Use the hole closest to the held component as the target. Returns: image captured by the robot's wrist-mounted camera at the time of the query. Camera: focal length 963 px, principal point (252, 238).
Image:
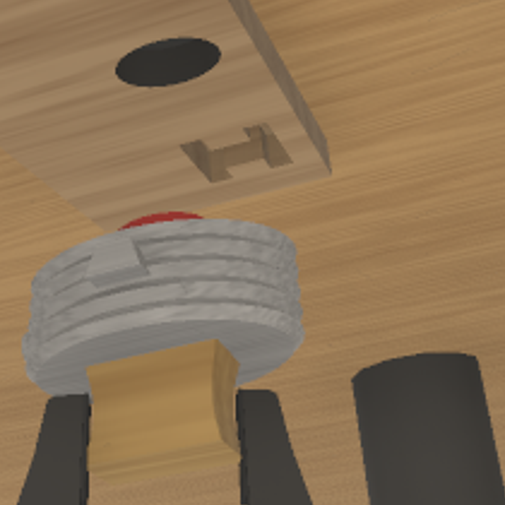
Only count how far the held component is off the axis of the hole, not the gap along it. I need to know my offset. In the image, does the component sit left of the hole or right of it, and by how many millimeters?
Left of it, 3.0 mm
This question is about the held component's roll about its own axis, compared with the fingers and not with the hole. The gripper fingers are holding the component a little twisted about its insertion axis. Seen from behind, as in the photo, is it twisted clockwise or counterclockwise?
Counterclockwise
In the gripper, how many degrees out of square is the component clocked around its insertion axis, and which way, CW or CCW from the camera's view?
24° CCW
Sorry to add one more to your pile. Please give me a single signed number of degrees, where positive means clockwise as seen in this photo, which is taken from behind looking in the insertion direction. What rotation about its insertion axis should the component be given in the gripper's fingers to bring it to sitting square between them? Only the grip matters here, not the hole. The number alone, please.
24
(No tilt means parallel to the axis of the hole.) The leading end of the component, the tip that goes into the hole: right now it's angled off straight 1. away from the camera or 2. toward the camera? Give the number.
1
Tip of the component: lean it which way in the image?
Left
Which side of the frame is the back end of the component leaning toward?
Left
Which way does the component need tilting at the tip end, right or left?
Left
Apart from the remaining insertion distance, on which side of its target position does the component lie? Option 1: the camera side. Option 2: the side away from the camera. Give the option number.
2
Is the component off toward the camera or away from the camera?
away from the camera
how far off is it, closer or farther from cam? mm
farther, 4.9 mm
